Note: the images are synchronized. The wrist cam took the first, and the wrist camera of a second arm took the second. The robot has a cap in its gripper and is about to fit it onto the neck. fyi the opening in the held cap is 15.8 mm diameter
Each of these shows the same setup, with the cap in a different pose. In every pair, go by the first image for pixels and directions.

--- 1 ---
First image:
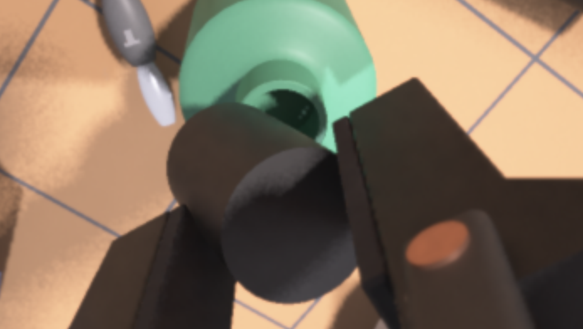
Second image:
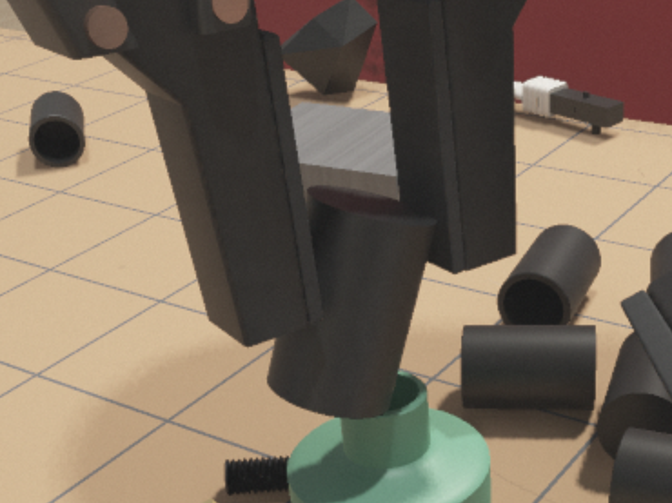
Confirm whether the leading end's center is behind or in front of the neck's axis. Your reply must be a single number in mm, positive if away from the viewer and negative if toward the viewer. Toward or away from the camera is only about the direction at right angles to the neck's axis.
4.9
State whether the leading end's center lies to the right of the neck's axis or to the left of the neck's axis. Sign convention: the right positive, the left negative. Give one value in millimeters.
-8.4
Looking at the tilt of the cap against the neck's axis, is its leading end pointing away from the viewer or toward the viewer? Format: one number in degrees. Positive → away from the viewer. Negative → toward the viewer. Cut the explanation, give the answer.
11
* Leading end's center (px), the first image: [228, 164]
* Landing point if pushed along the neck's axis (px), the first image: [228, 154]
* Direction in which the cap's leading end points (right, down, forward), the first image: [-0.35, -0.25, 0.90]

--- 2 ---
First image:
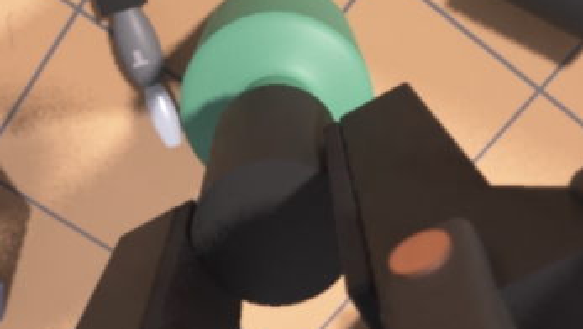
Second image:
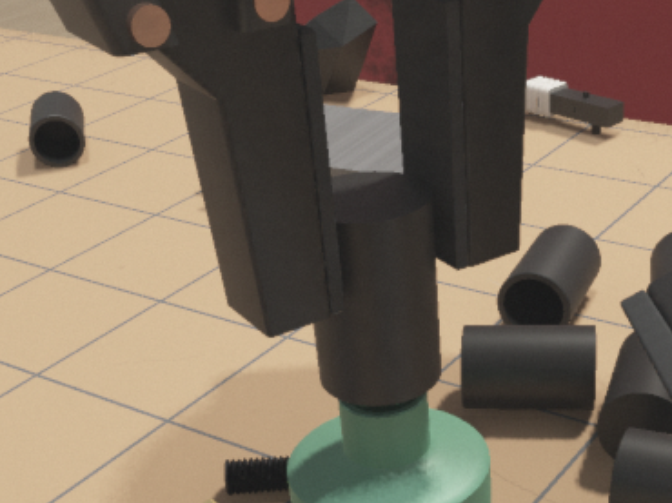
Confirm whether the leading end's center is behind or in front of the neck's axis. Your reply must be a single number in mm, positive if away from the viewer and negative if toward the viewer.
0.0
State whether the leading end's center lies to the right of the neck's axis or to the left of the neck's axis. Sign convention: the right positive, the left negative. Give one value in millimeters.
0.0
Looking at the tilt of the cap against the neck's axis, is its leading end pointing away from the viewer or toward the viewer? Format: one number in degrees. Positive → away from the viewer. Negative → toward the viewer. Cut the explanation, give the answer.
0
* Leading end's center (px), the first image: [276, 144]
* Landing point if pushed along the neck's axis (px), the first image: [276, 136]
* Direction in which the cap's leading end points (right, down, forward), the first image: [0.00, -0.39, 0.92]

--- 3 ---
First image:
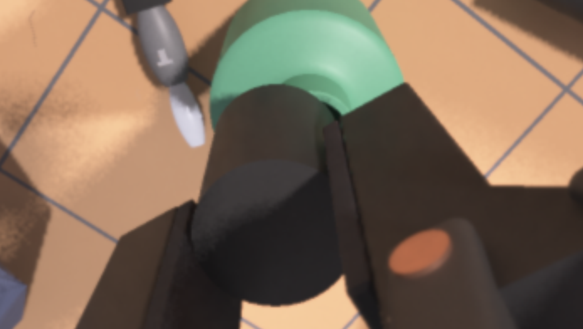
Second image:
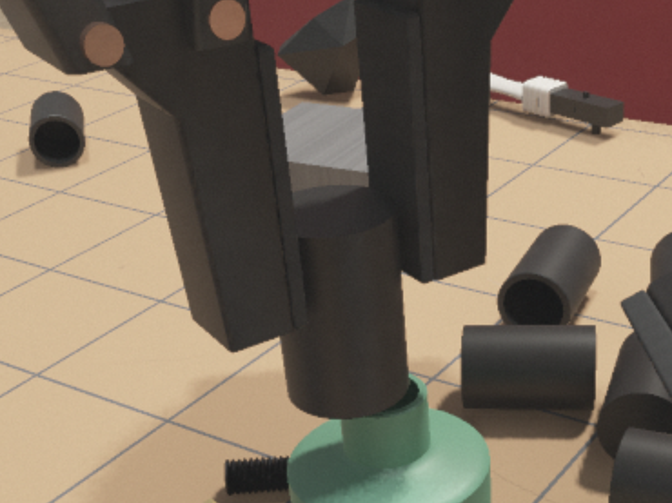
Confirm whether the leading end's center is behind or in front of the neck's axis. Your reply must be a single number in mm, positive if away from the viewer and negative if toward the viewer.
0.4
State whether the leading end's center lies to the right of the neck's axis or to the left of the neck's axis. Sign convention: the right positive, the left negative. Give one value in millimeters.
-5.3
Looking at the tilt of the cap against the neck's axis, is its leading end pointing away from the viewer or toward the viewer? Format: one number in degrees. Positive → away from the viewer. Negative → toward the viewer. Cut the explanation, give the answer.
0
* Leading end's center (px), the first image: [276, 144]
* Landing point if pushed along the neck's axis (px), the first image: [276, 139]
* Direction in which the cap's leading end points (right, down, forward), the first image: [0.00, -0.39, 0.92]
